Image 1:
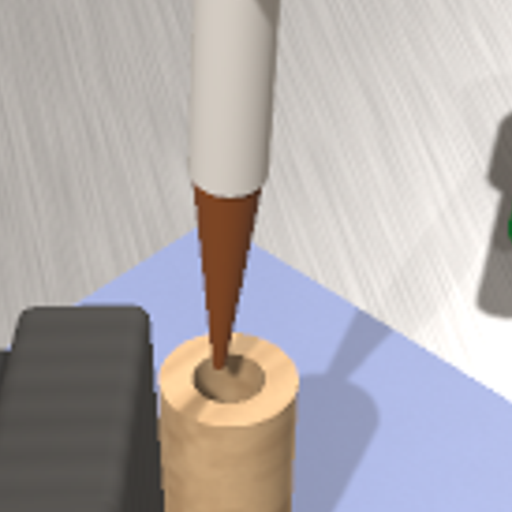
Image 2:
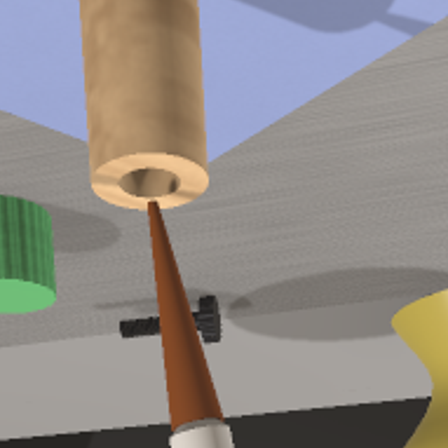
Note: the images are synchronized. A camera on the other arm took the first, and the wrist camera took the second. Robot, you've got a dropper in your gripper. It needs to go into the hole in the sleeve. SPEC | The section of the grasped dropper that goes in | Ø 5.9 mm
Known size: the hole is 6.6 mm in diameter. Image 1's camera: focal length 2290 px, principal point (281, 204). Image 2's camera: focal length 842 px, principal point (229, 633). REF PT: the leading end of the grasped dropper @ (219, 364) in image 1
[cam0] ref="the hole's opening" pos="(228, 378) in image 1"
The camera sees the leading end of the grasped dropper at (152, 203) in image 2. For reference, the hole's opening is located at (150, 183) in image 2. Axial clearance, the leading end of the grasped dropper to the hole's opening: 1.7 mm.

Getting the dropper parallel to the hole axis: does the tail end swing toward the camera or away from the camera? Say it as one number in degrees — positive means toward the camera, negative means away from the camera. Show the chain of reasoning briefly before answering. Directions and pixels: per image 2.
If it were straight, the dropper would be seen about 66° from end-on
It's seen about 65° from end-on
Its tail end leans 66 - 65 = 1° toward the camera, so its leading end points away from the camera
Answer: -1
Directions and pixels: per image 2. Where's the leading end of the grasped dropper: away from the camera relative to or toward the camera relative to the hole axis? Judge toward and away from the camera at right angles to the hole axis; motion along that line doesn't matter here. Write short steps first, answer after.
Image 2: leading end at (152, 203), hole at (150, 183)
Image 1: leading end at (219, 364), hole at (228, 378)
Let g be the gap along the axis, d the offset away from image 2's camera, and s the offset to the right in image 2
s ≈ 0.1 mm
In image 2 it looks 1.9 mm out along the axis: 0.91 g + 0.42 d = 1.9
In image 1 it looks -0.9 mm across the axis (right is positive): -1.0 d - 0.06 s = -0.9
Solving: g = 1.7 mm, d = 0.9 mm
Answer: away
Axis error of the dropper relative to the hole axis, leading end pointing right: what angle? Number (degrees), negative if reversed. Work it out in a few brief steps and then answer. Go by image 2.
Leading end at (152, 203)
20 mm back along its center line: (190, 387)
If it were straight, that would be at (163, 391)
The difference has a component of 26.3 px right
At about 9.2 px/mm, that's 26.3 / 9.2 = 2.9 mm
Its tail end leans asin(2.9 / 20) = 8° that way, so its leading end points left
Answer: -8
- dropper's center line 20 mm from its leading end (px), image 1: (226, 210)
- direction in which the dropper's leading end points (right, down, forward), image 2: [-0.20, -0.98, -0.04]
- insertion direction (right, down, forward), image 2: [-0.06, -1.00, -0.06]
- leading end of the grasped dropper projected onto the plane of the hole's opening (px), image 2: (151, 187)
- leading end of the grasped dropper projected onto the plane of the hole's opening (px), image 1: (218, 378)
